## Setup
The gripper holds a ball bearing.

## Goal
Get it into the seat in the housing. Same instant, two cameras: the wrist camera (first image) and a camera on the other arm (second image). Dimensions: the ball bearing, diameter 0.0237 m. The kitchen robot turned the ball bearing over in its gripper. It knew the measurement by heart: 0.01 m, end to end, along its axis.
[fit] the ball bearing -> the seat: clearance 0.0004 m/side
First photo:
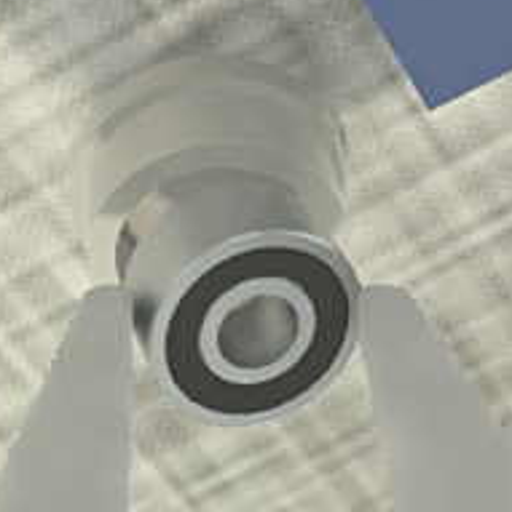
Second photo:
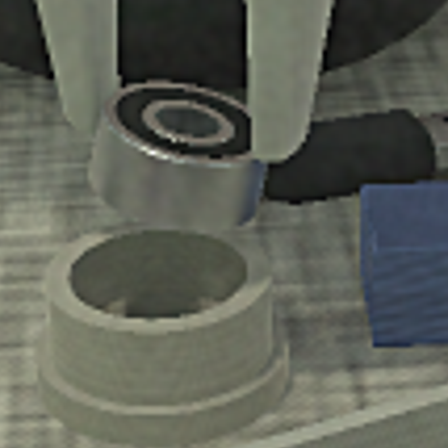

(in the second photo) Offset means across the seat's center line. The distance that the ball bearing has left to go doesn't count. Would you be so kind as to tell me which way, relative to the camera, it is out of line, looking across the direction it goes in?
Away from the camera
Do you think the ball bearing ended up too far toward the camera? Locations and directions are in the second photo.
No
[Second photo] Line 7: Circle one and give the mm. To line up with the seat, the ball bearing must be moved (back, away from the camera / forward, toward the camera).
Forward, toward the camera, 4.5 mm
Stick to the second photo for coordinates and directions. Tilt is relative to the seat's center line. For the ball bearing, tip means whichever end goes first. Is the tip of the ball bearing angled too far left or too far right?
Too far left
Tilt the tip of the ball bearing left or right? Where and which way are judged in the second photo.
Right
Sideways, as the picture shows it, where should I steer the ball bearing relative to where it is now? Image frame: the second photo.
Further left
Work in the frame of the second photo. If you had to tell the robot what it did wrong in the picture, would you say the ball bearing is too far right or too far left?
I'd say it's too far right.
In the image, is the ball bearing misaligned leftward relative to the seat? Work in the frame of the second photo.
No
